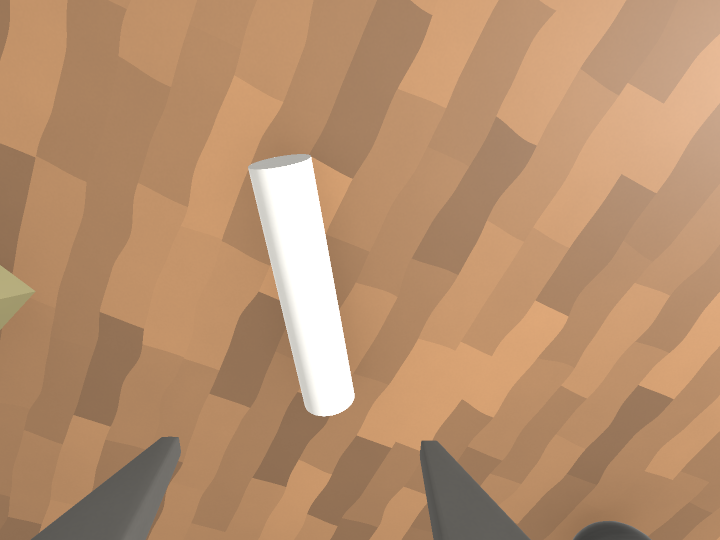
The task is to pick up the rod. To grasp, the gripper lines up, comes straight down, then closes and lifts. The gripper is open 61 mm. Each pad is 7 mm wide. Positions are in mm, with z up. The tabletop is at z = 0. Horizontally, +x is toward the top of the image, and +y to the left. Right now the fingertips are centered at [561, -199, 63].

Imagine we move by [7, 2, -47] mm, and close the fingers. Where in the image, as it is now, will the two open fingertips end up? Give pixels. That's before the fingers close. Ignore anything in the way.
[218, 326] and [398, 330]

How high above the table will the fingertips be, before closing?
16 mm

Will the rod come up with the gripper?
No
